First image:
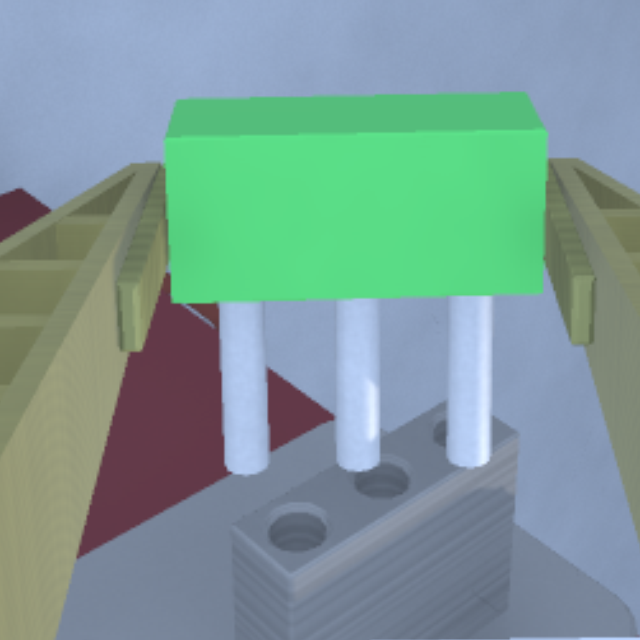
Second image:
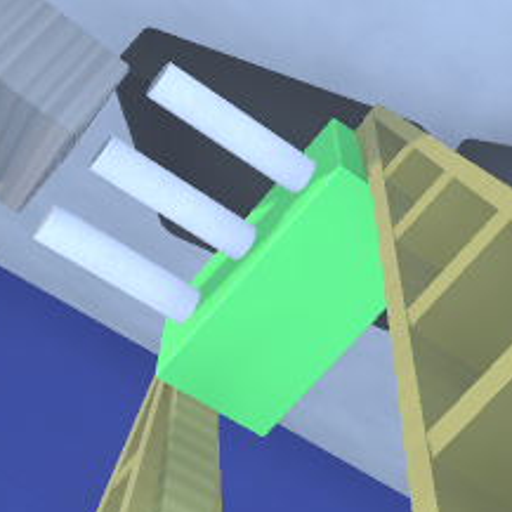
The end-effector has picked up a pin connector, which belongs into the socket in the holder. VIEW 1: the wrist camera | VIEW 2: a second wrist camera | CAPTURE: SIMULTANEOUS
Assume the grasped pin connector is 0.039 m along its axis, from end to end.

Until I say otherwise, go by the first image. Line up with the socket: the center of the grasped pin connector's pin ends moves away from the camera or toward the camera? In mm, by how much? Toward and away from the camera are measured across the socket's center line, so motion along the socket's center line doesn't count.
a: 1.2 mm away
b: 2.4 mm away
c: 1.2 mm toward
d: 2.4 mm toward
a
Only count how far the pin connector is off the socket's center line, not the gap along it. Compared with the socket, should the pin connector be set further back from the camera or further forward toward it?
Further back
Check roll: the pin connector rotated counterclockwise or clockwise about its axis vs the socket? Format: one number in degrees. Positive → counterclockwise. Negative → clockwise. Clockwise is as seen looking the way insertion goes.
-39
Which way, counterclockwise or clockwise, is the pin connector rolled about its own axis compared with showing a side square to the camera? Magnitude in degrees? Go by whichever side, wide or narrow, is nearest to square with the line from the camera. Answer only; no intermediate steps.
2 degrees counterclockwise
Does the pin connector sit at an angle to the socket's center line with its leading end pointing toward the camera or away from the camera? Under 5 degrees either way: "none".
toward
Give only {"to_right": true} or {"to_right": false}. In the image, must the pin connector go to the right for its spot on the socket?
{"to_right": true}
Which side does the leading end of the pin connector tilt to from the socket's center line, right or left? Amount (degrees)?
1 degree right
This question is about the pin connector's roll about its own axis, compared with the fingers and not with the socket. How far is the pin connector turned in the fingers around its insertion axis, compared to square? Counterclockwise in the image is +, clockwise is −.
2°
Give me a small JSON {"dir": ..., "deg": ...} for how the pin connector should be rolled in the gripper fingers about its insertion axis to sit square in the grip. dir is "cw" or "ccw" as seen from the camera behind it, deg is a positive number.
{"dir": "cw", "deg": 2}
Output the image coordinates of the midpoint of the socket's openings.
(382, 475)
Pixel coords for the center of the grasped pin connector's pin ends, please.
(358, 459)
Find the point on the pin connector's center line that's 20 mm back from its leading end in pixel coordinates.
(356, 289)
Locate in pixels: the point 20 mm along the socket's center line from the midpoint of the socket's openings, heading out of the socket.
(384, 322)
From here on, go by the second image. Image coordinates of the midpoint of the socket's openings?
(69, 148)
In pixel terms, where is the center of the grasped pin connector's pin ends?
(99, 151)
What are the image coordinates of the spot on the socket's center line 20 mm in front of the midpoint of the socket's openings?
(198, 244)
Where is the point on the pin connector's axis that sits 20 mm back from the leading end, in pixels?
(233, 235)
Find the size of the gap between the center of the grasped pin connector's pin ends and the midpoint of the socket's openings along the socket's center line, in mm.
3.1
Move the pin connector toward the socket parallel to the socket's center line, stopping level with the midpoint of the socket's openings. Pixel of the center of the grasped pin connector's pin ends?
(78, 135)
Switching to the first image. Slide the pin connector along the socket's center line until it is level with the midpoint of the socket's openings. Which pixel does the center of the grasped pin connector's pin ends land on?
(358, 482)
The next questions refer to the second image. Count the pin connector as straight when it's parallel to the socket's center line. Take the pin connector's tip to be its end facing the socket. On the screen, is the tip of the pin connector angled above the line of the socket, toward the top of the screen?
No
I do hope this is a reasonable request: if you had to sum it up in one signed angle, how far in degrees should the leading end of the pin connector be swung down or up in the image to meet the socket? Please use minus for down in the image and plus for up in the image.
+4°
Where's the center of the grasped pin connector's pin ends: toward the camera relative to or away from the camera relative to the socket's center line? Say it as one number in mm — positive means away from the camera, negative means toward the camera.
-2.2
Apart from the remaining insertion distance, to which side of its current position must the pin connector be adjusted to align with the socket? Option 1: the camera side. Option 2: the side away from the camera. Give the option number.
2
